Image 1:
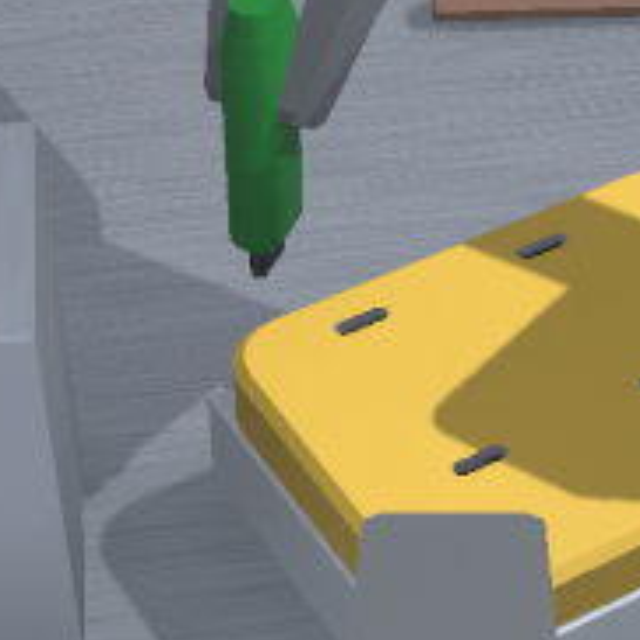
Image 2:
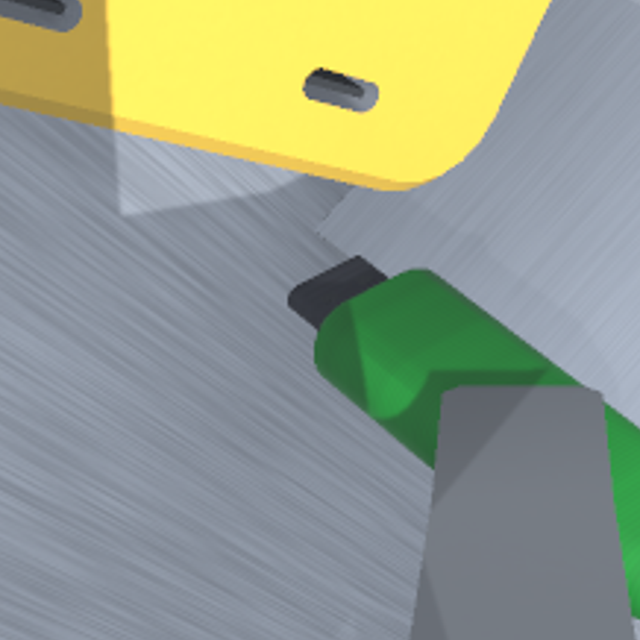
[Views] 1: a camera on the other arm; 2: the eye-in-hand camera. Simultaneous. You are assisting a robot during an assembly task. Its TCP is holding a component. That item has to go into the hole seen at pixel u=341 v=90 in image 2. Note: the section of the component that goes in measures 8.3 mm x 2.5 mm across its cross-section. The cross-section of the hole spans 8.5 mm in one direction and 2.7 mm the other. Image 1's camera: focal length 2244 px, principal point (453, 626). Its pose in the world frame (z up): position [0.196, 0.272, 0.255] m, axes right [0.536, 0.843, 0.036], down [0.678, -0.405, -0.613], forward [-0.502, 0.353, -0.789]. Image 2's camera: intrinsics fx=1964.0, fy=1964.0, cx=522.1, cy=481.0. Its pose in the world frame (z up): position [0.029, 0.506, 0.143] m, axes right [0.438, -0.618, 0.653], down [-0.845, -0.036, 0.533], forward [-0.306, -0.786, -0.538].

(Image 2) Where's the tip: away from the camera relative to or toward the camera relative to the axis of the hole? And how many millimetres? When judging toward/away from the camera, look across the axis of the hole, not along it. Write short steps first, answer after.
Image 2: tip at (324, 281), hole at (341, 90)
Image 1: tip at (268, 261), hole at (361, 320)
Let g be the gap along the axis, d the offset away from image 2's camera, and s the offset downward in image 2
s ≈ 13.5 mm
In image 2 it looks 7.8 mm out along the axis: 0.73 g + 0.69 d - 0.04 s = 7.8
In image 1 it looks -13.5 mm across the axis (right is positive): -0.97 d - 0.24 s = -13.5
Solving: g = 1.4 mm, d = 10.6 mm
=> Away, 10.6 mm

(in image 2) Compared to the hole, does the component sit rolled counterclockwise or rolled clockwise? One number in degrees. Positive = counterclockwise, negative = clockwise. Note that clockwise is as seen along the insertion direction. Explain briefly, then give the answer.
Across its tip, its midline runs from (285, 300) to (362, 261)
Matched to the hole, that would run from (290, 275) to (357, 286)
So it's rolled about 35° counterclockwise
=> 35

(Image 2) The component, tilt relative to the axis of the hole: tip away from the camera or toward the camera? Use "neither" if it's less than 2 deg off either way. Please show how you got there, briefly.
If it were straight, the component would be seen about 49° from end-on
It's seen about 49° from end-on
Its rear end leans 49 - 49 = 0°
=> neither
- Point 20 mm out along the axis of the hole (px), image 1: (362, 214)
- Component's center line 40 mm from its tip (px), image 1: (258, 33)
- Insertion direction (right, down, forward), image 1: [-0.04, 0.61, 0.79]
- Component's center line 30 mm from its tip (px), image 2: (556, 466)
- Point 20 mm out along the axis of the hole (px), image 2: (501, 203)
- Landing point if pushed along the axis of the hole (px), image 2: (314, 272)
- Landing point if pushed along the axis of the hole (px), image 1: (268, 268)
